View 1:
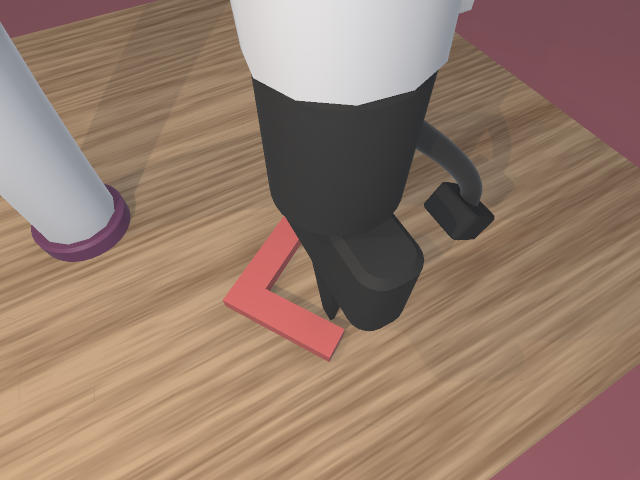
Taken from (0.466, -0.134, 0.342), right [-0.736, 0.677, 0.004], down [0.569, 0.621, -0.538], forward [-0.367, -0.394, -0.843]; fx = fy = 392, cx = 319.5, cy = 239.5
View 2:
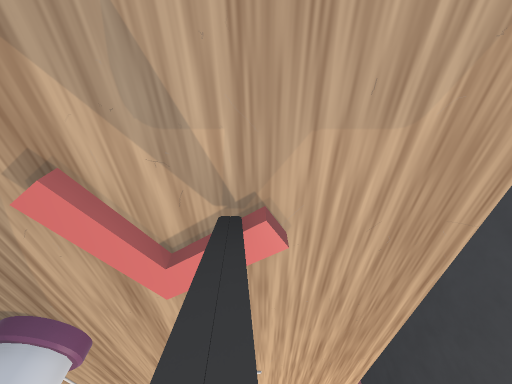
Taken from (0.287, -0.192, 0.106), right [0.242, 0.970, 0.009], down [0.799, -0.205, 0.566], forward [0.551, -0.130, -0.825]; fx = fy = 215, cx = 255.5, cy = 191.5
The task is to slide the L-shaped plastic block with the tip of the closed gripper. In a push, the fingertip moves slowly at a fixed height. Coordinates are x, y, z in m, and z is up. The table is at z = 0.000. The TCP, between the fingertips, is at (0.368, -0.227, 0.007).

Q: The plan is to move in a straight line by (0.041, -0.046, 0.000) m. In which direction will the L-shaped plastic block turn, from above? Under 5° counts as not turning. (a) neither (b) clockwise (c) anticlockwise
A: b

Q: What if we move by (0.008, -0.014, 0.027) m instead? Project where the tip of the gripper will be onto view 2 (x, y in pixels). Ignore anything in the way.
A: (204, 267)

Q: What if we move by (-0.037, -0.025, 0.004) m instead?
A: (161, 179)

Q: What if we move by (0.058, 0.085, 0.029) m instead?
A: (391, 295)
